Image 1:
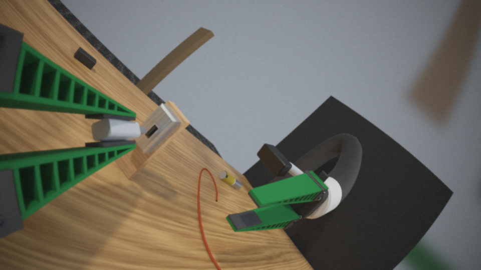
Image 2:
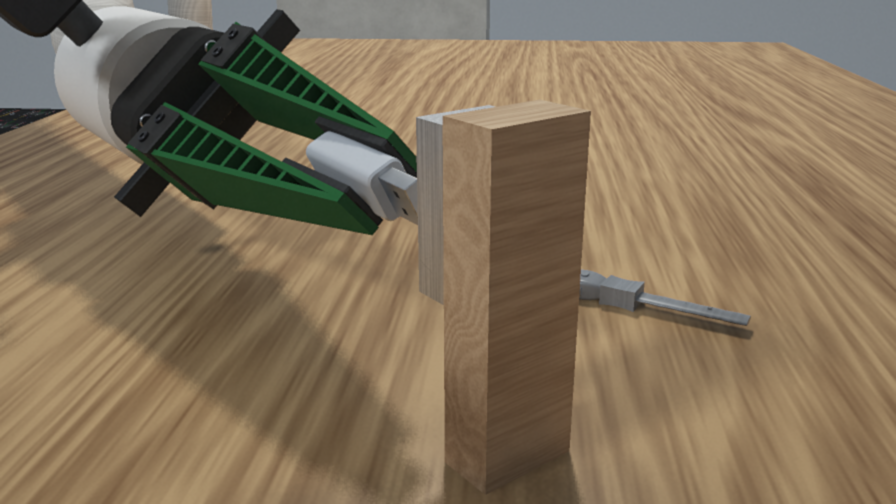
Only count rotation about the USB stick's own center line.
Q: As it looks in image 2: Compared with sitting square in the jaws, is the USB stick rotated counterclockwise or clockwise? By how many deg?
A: 15° clockwise
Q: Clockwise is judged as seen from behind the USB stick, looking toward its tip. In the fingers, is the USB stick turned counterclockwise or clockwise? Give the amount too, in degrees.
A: 15° counterclockwise
